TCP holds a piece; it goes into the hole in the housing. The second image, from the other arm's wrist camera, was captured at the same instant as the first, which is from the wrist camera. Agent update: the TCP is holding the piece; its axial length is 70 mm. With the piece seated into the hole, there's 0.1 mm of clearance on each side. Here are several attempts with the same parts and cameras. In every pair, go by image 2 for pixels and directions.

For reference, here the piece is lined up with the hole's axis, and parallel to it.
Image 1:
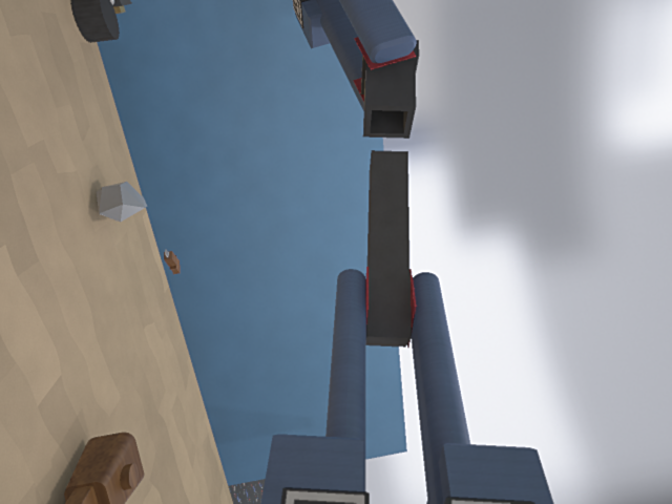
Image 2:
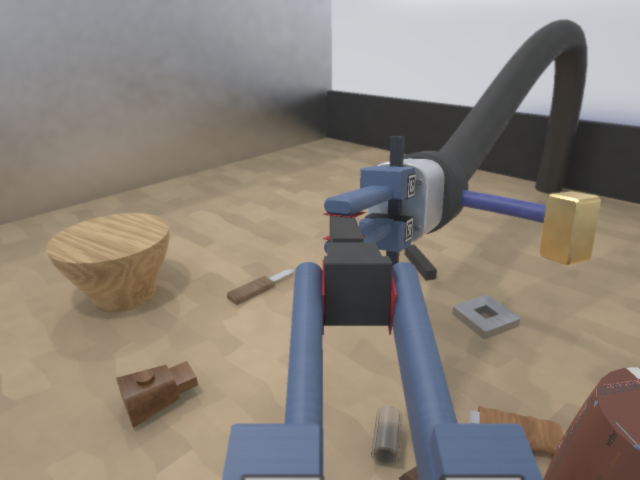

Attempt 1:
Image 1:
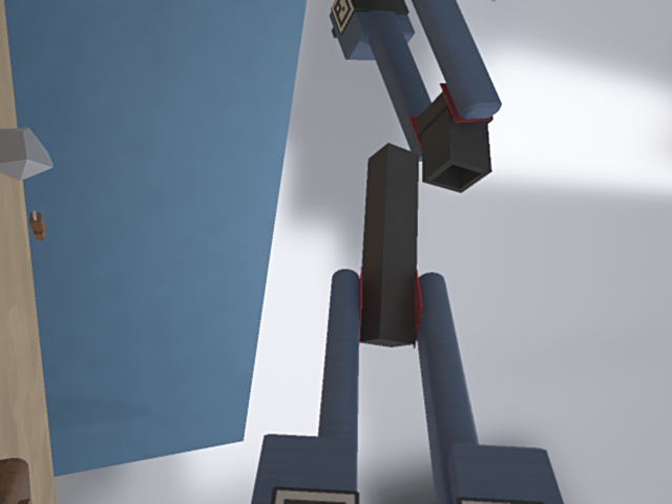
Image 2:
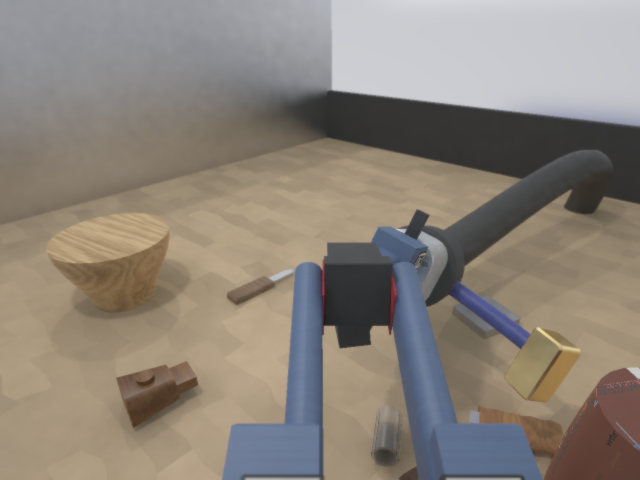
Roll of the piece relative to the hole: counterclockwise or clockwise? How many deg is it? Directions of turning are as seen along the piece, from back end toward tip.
5.5° clockwise
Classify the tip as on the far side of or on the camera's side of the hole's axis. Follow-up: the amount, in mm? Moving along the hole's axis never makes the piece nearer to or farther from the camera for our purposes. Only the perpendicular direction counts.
30.0 mm to the far side
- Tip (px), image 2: (354, 332)

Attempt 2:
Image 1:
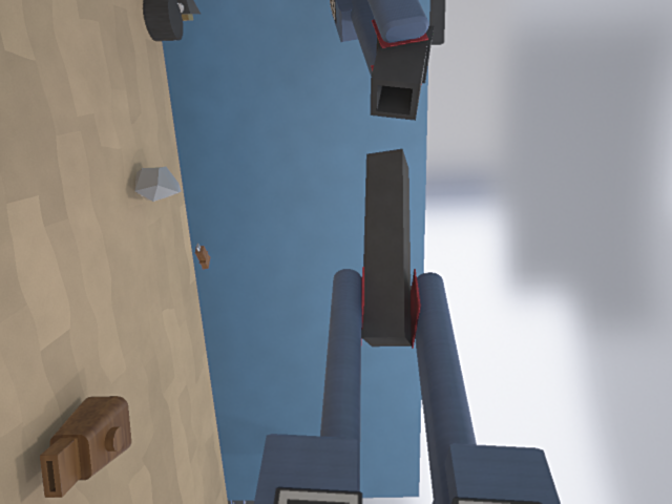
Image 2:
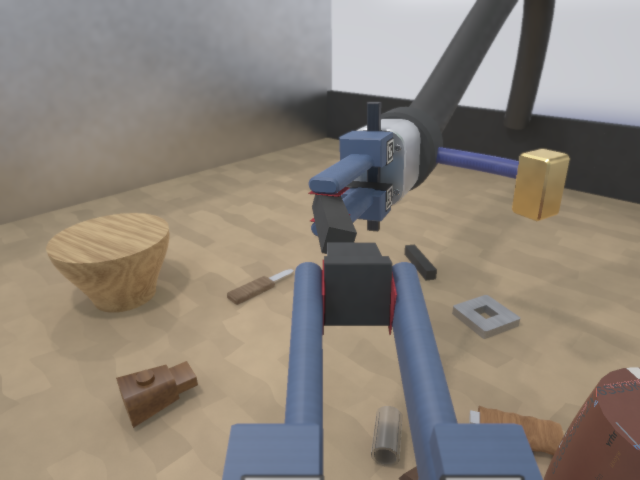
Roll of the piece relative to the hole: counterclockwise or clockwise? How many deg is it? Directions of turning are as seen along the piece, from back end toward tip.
14.4° counterclockwise
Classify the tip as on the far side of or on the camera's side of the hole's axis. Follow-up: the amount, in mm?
2.8 mm to the camera's side
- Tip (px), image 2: (339, 243)

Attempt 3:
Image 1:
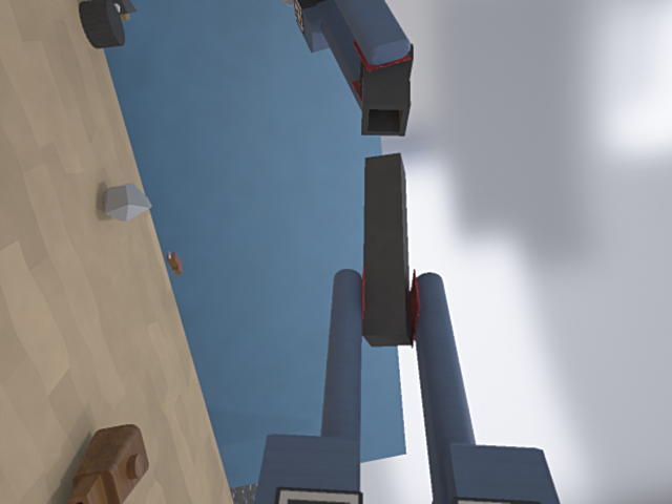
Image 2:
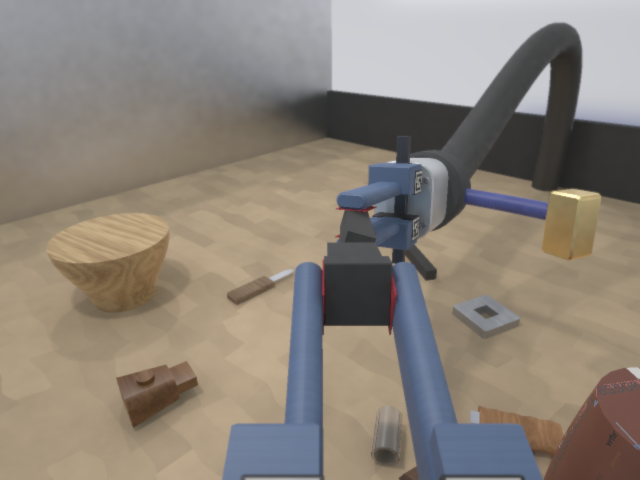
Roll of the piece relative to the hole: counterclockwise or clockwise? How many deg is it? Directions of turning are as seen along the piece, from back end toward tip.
15.1° counterclockwise
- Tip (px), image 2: (357, 248)
